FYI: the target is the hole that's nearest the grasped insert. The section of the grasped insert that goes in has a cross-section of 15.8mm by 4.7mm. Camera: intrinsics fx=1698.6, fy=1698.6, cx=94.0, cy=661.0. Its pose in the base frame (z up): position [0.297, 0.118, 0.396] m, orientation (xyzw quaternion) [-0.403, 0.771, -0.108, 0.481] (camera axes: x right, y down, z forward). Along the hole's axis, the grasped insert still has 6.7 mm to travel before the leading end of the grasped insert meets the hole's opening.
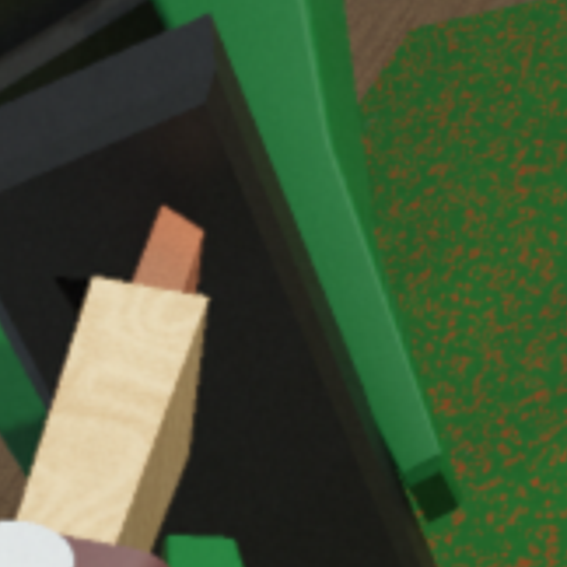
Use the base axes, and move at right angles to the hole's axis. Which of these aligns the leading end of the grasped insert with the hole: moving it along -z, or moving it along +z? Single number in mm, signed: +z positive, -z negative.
-4
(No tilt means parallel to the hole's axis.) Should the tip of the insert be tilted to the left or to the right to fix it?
The tip should be tilted to the left.
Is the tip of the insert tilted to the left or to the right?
The tip is tilted to the right.
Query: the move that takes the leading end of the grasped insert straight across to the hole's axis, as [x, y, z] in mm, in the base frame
[3.1, 12.7, -3.9]
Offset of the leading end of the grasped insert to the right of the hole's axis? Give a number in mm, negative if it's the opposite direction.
7
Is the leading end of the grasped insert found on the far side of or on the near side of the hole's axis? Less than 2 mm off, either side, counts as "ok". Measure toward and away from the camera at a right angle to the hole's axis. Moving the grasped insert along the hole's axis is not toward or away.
near side
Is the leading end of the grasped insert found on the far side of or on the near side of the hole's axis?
near side
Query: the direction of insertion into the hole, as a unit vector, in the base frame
[0.96, -0.26, -0.07]
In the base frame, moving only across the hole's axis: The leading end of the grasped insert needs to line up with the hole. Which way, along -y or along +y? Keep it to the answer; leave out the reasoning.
+y
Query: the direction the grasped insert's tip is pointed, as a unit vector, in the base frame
[0.88, -0.45, -0.12]
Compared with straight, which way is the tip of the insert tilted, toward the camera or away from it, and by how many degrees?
Toward the camera, 5°
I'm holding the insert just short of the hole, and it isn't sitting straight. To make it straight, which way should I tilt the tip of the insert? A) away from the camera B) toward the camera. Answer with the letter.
A
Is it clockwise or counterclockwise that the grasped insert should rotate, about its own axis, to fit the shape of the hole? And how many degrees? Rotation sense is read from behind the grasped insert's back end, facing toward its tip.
counterclockwise, 29 deg
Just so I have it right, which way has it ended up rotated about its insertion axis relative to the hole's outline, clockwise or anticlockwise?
Clockwise
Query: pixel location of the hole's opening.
x=112, y=333
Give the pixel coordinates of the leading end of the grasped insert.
x=178, y=270
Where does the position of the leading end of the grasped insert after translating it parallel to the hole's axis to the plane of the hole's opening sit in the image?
x=177, y=243
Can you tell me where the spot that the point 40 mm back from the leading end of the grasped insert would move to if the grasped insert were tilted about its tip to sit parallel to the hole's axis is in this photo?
x=183, y=464
